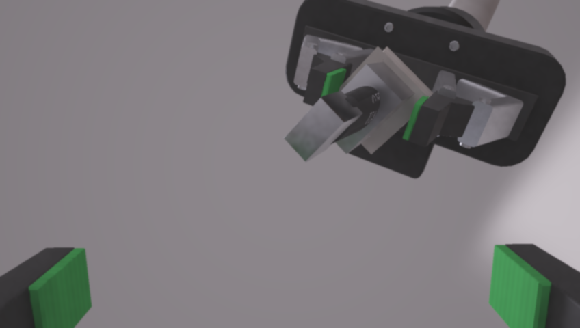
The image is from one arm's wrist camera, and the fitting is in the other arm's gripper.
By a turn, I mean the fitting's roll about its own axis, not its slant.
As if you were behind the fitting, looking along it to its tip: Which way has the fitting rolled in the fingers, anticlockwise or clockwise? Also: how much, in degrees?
27° anticlockwise
